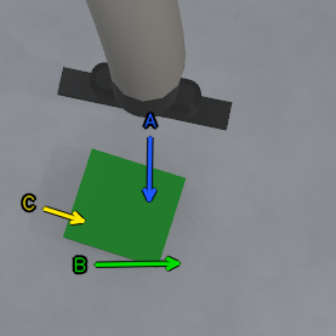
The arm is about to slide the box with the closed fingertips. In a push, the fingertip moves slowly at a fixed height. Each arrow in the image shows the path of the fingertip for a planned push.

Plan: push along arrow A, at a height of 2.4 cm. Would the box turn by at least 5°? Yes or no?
Yes

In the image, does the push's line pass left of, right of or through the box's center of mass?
Right of it

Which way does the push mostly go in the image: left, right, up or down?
down

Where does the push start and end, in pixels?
From (150, 138) to (149, 199)
